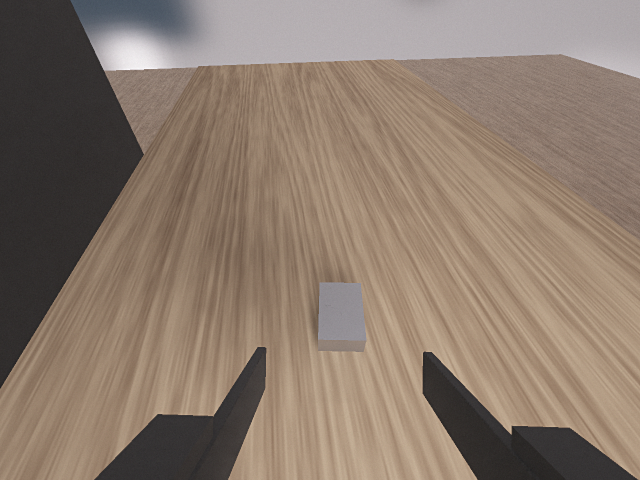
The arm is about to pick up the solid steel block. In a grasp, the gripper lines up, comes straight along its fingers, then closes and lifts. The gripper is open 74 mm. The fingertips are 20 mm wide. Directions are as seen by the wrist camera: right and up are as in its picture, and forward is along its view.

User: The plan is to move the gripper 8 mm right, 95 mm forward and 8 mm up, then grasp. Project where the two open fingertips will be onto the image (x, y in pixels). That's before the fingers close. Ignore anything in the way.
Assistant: (298, 304) and (389, 307)

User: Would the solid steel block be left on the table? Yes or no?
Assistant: No

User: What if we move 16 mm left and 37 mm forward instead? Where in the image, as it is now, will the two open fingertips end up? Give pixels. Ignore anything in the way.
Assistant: (251, 339) and (372, 342)

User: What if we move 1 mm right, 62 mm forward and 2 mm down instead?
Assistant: (285, 329) and (391, 332)

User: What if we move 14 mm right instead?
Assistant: (296, 367) and (452, 371)

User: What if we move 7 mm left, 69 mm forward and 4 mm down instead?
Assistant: (274, 329) and (376, 332)
